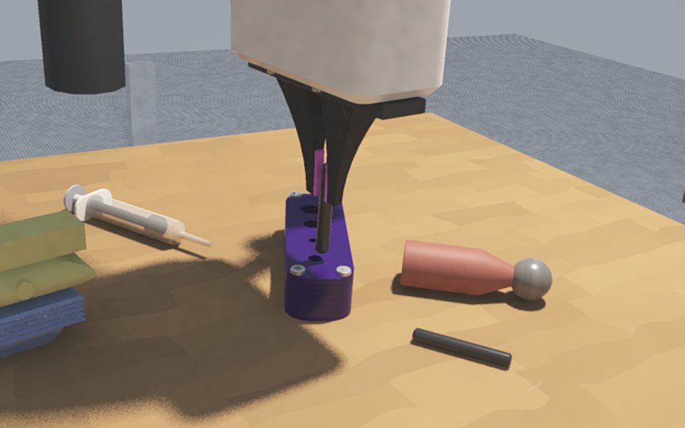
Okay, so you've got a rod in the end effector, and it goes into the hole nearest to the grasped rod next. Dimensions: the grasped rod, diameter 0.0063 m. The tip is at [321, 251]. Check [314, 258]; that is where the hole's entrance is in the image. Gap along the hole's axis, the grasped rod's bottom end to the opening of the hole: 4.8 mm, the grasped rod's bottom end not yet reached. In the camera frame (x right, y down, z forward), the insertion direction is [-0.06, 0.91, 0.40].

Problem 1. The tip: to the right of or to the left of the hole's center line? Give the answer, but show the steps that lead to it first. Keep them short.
Tip at [321, 251], hole at [314, 258]
Gap along the axis ≈ 4.8 mm
Pushed straight in, it lands at [321, 260]
Its miss has a component of 6.4 px to the right
Scale that way ≈ 2.12 px/mm
Offset = 6.4 / 2.12 = 3.0 mm
Answer: Right

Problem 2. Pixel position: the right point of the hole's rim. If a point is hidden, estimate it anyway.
[322, 258]

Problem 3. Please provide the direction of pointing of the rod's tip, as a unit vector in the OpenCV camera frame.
[-0.09, 0.91, 0.41]

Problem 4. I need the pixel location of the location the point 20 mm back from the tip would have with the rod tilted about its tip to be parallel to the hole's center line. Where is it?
[323, 212]
